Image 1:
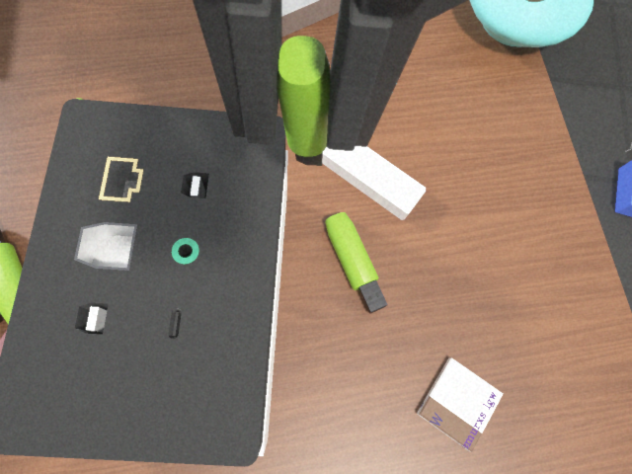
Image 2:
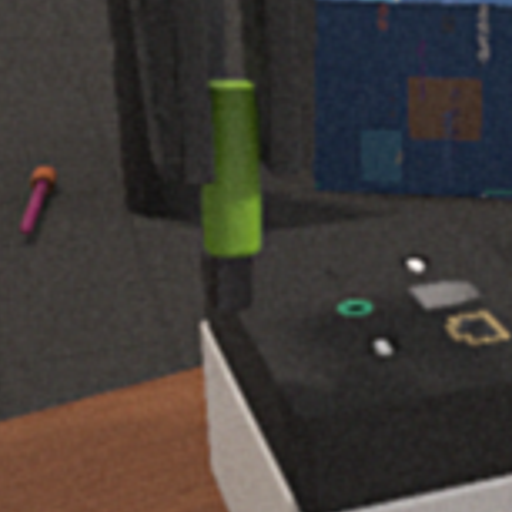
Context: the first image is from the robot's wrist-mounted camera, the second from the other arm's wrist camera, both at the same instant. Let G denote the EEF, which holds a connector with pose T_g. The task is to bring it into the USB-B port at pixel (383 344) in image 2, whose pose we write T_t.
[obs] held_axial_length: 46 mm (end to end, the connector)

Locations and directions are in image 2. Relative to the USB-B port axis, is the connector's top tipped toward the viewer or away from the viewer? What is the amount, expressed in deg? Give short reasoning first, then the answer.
Bottom at x=231, y=305
30 mm back along its center line: x=230, y=162
If it were straight, that would be at x=222, y=167
The difference has a component of 6.1 px away from the viewer
At about 1.57 px/mm, that's 6.1 / 1.57 = 3.9 mm
Its top leans asin(3.9 / 30) = 7° that way, so its bottom points toward the viewer
=> away, 7°

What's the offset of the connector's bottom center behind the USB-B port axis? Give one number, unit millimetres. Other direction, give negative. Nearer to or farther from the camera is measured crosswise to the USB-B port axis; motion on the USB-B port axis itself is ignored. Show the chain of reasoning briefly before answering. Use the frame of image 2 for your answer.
Image 2: bottom at x=231, y=305, USB-B port at x=383, y=344
Image 1: bottom at x=309, y=151, USB-B port at x=194, y=184
Let g be the gap along the axis, d the offset away from image 2's camera, and s the offset to the right in image 2
s ≈ -31.9 mm
In image 2 it looks 9.0 mm out along the axis: 0.9 g + 0.44 d + 0.03 s = 9.0
In image 1 it looks -3.3 mm out along the axis: 0.43 g - 0.66 d + 0.62 s = -3.3
Solving: g = 17.6 mm, d = -13.5 mm
=> -13.5

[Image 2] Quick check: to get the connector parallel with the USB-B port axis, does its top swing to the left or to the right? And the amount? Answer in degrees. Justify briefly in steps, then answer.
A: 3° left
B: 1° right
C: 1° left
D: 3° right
Bottom at x=231, y=305
30 mm back along its center line: x=230, y=162
If it were straight, that would be at x=222, y=167
The difference has a component of 7.5 px to the right
At about 5.12 px/mm, that's 7.5 / 5.12 = 1.5 mm
Its top leans asin(1.5 / 30) = 3° that way, so its bottom points to the left
=> A

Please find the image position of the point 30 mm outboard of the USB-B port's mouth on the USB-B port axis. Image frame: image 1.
x=173, y=135

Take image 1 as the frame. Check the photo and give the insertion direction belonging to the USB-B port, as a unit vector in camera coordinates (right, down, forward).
[-0.07, 0.30, 0.95]

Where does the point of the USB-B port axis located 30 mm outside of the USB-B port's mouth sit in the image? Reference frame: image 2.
x=380, y=219

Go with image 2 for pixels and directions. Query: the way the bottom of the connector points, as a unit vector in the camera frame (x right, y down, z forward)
[-0.04, 0.98, 0.21]

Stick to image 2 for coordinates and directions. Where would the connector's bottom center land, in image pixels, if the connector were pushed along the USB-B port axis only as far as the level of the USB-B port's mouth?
x=236, y=381

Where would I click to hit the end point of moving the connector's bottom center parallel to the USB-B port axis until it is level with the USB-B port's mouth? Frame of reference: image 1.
x=306, y=178
